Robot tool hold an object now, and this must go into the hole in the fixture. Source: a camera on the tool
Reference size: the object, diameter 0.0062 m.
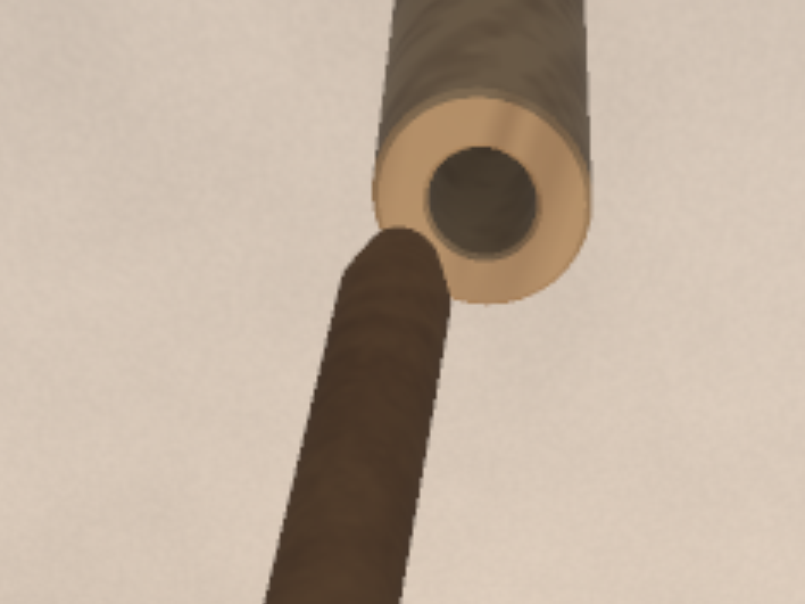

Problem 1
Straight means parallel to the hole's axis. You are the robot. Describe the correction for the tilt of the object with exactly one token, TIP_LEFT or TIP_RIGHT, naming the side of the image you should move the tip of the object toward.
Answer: TIP_LEFT
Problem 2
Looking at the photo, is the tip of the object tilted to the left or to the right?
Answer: To the right.
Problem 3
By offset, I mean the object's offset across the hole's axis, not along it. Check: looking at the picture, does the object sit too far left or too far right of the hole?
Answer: Too far left
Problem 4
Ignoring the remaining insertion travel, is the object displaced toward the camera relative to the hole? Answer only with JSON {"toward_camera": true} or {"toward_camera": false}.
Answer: {"toward_camera": true}
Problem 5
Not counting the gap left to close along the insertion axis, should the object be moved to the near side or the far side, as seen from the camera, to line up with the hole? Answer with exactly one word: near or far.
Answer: far
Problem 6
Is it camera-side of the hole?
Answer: Yes.
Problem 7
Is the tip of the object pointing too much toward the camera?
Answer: Yes
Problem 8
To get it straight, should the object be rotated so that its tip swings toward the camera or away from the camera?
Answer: Away from the camera
